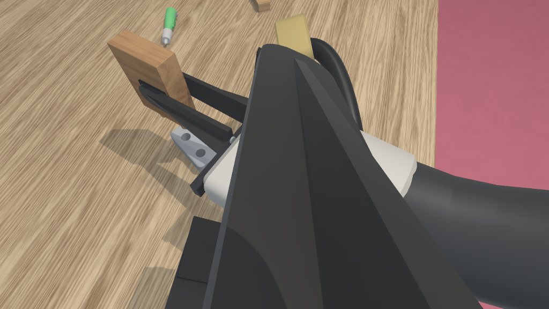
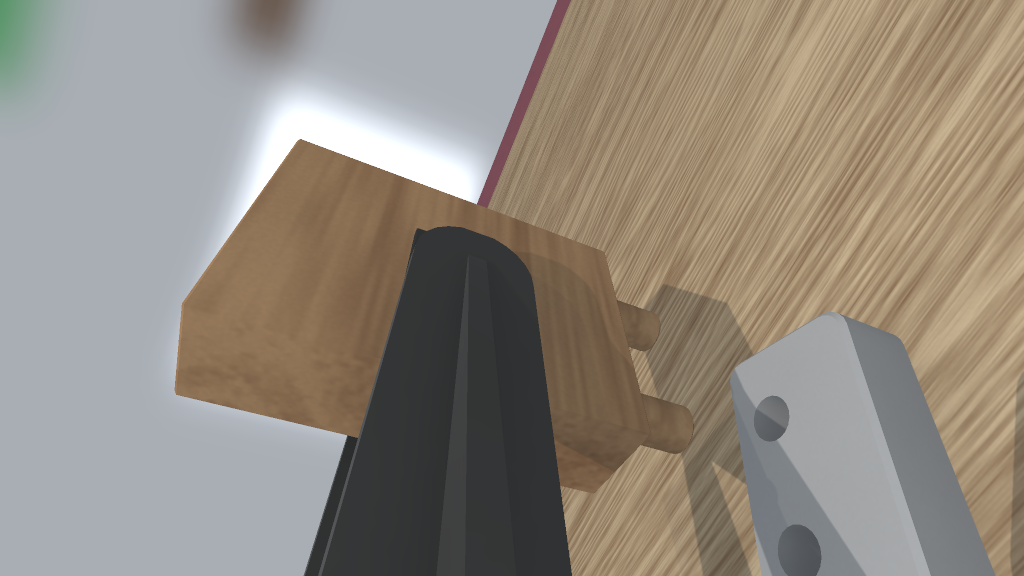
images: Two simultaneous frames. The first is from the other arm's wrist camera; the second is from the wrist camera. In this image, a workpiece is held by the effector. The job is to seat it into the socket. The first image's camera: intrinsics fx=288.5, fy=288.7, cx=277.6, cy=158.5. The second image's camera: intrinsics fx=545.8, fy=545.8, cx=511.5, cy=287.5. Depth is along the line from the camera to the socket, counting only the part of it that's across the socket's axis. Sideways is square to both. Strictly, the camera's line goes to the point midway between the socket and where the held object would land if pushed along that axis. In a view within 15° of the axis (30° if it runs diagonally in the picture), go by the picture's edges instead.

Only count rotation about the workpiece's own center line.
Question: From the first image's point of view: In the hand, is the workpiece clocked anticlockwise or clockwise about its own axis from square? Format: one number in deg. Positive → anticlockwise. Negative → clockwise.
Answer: 0
